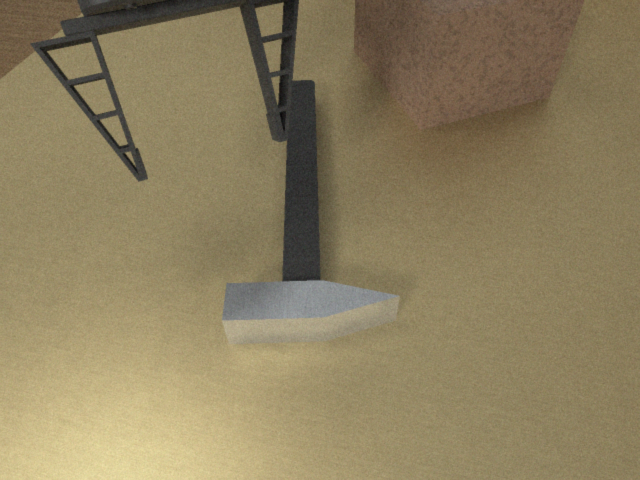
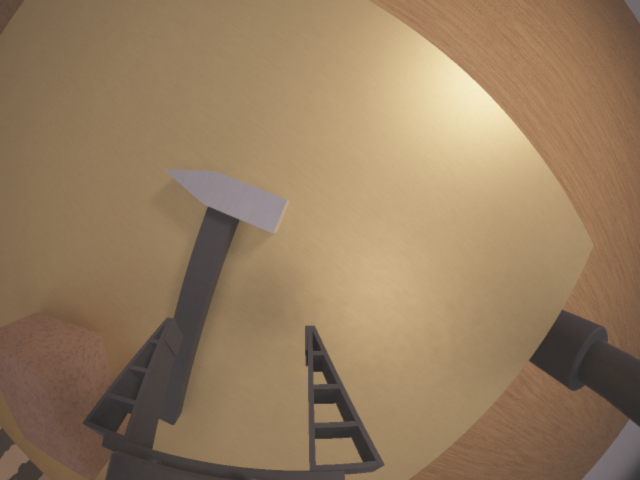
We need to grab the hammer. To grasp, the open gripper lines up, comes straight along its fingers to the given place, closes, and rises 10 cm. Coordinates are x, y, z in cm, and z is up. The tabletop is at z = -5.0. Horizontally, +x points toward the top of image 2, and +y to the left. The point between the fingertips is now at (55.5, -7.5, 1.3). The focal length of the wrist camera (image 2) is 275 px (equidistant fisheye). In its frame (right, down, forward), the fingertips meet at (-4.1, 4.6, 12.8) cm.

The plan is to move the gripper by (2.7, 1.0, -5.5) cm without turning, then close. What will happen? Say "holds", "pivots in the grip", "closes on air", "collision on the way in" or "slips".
collision on the way in
